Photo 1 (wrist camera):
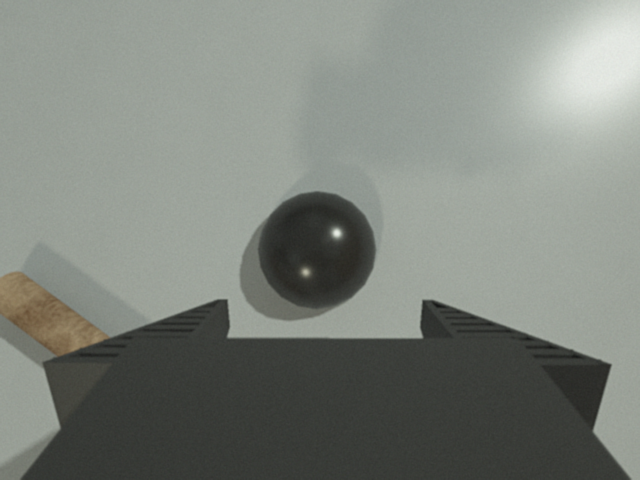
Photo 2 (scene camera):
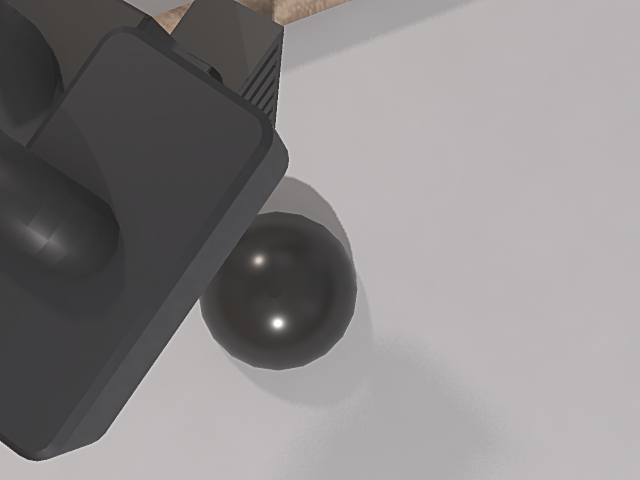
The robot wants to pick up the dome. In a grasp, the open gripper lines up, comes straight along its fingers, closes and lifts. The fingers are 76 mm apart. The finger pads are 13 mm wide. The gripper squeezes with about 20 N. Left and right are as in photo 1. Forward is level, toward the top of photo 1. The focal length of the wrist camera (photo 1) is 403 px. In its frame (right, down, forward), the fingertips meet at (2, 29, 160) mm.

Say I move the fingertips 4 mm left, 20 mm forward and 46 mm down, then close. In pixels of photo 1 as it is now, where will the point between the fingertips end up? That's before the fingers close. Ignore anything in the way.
(317, 267)

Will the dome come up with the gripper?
No.

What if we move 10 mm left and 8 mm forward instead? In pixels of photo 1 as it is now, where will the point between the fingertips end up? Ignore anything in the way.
(300, 292)

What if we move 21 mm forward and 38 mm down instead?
(324, 264)

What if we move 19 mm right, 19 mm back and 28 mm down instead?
(365, 350)
